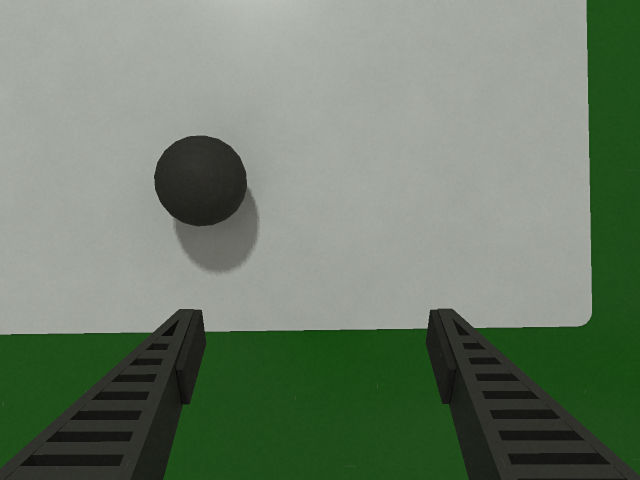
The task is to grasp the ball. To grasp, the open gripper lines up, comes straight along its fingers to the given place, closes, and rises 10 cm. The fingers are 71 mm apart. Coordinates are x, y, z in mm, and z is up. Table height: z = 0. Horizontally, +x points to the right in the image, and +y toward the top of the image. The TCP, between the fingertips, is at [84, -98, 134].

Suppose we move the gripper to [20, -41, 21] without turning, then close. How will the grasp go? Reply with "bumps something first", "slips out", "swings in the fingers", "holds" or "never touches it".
holds
